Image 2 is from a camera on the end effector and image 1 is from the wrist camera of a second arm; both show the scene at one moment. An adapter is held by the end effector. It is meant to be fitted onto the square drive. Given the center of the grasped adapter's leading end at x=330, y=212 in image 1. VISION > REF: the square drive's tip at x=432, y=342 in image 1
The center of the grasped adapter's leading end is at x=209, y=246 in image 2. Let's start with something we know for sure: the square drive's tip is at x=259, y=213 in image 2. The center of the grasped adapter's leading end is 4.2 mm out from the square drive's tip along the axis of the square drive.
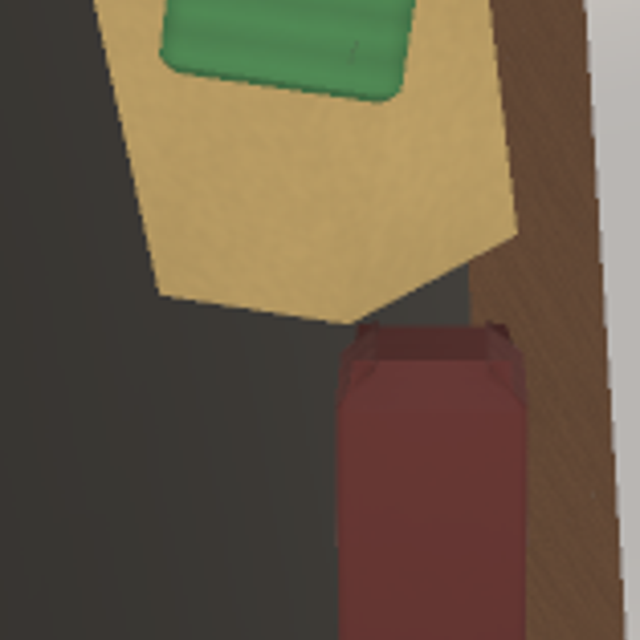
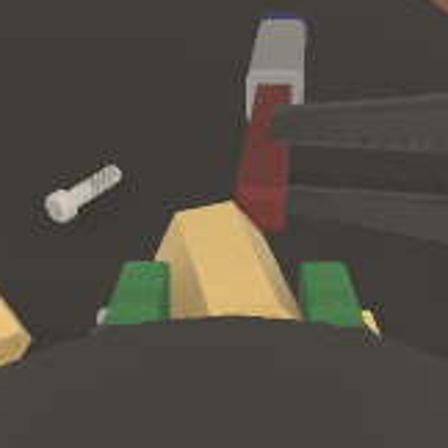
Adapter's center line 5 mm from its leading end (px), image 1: x=316, y=133
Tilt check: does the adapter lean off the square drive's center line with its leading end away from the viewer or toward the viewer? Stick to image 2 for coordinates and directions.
Toward
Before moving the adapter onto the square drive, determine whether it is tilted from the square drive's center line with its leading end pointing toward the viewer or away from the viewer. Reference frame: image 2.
Toward
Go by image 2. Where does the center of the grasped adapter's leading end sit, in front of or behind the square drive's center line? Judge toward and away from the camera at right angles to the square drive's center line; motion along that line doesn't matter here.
Behind
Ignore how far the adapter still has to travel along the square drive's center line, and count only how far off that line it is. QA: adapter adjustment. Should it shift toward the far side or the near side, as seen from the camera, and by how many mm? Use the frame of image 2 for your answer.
Near side, 6.9 mm
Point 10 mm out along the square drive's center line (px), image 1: x=432, y=151
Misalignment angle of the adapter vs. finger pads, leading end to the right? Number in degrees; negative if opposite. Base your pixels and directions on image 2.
-13
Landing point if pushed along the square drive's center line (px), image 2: x=211, y=237
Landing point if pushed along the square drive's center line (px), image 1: x=330, y=286
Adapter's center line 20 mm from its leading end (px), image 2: x=232, y=308
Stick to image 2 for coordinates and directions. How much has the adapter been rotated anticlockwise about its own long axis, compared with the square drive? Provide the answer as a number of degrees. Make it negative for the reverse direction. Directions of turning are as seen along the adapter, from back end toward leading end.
+6
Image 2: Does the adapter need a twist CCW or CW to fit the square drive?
It needs a 6° twist CW.
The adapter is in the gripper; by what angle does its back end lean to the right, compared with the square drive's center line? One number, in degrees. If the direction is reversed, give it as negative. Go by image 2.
+19
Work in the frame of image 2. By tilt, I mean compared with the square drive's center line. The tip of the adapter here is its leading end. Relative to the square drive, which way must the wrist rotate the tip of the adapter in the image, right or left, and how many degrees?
Right, 19 degrees
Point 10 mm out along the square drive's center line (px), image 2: x=256, y=236
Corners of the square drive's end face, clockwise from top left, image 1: x=357, y=318, x=506, y=318, x=511, y=367, x=352, y=367
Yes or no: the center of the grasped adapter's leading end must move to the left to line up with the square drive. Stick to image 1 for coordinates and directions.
No
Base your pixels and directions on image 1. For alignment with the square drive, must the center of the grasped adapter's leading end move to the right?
Yes
